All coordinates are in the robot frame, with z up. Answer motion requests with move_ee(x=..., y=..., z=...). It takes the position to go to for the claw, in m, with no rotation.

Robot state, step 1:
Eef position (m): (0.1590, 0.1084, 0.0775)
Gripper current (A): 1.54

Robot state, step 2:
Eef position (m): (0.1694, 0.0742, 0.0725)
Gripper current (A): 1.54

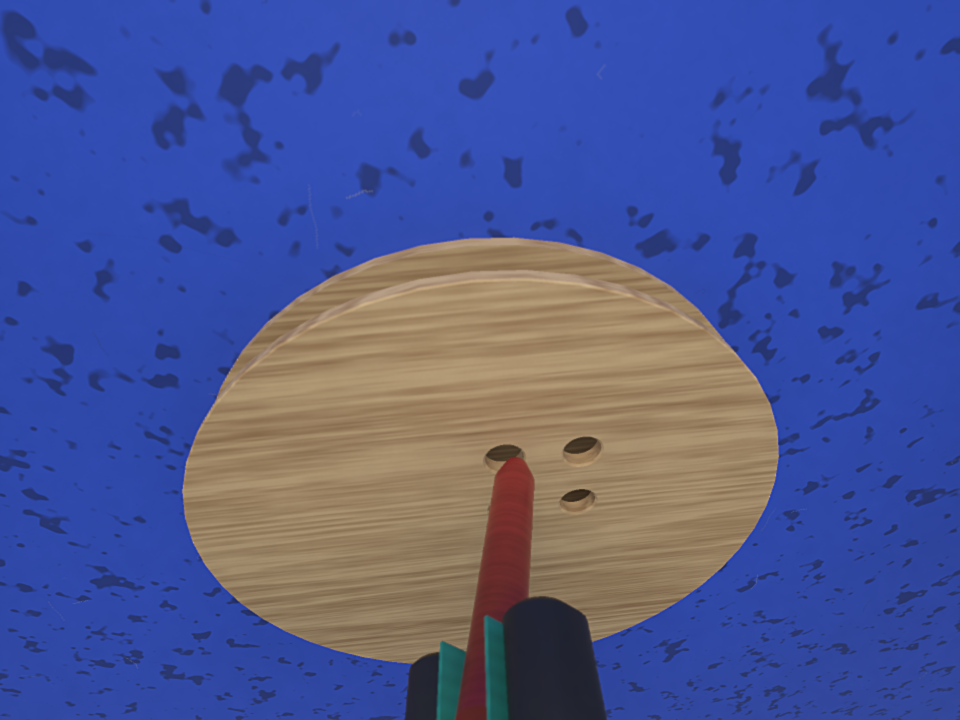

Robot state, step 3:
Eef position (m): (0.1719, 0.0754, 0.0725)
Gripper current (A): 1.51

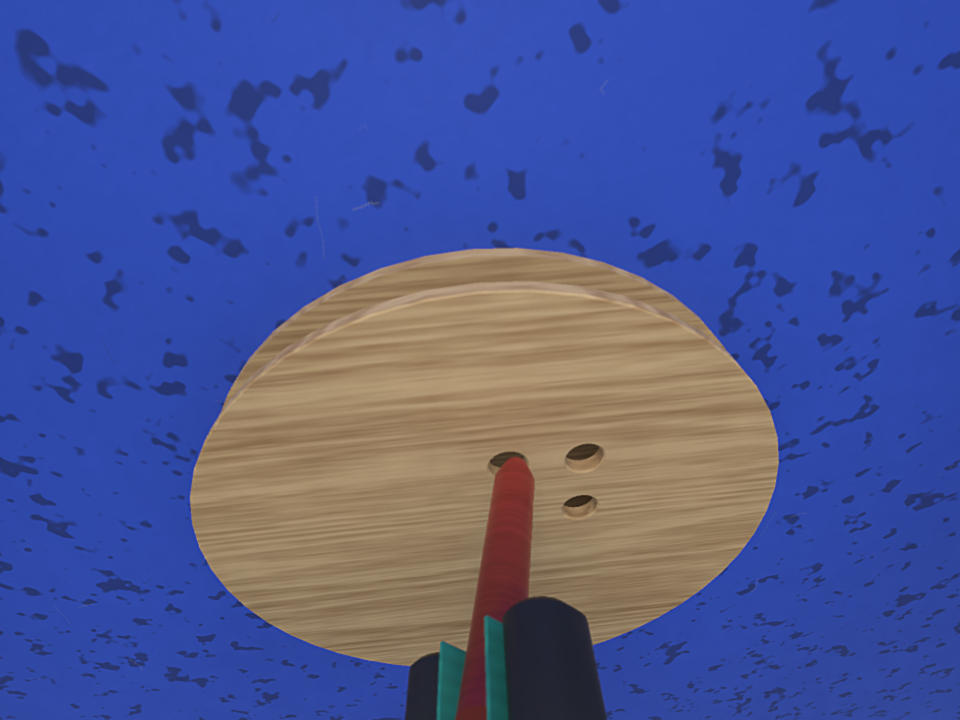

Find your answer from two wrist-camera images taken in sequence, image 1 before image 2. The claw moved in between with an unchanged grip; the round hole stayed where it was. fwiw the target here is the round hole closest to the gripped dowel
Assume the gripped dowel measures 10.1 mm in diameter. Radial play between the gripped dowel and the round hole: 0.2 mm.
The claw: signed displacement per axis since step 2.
(0.0025, 0.0012, 0.0000)
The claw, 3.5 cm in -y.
move_ee(x=0.1719, y=0.0404, z=0.0725)
